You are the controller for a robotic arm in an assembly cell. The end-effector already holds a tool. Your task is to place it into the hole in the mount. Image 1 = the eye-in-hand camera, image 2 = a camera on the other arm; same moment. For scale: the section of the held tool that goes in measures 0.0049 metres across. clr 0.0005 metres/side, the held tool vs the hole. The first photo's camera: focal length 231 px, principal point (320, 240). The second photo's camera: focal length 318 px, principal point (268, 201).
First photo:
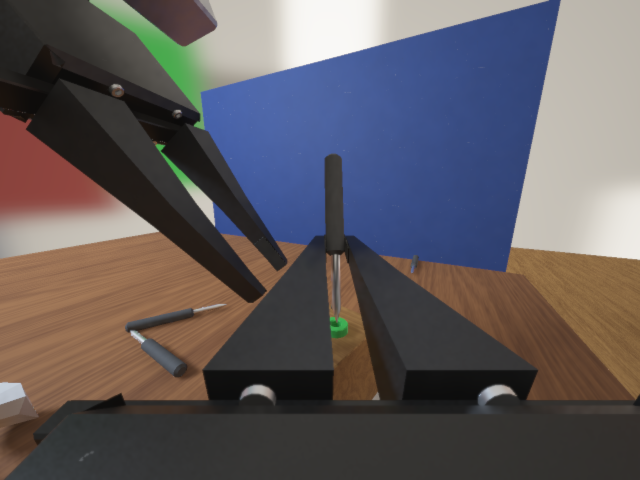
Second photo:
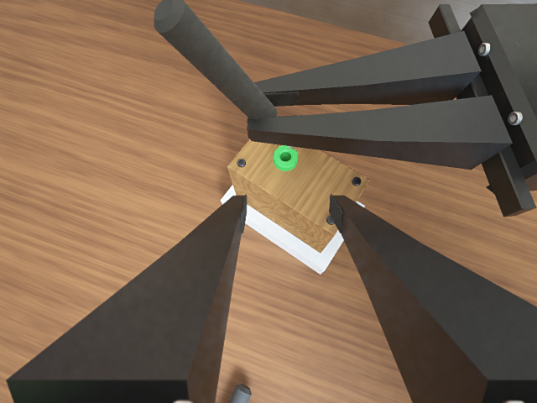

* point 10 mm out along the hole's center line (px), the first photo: (336, 306)
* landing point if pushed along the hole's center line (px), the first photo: (336, 330)
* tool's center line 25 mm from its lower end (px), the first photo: (335, 272)
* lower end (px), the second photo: (298, 150)
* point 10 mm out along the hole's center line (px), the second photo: (286, 146)

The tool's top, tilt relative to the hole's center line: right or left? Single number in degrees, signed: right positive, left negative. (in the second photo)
-25

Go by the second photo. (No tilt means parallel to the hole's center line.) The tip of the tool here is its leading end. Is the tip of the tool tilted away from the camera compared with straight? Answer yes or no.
yes

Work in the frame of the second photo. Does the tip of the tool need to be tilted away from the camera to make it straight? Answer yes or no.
no
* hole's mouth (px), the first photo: (335, 323)
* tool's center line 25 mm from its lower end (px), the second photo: (277, 128)
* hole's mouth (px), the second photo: (285, 155)
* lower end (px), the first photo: (336, 322)
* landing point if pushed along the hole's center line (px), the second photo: (297, 154)
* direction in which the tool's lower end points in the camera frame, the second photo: [0.44, 0.24, 0.86]
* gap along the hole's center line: 4.5 mm
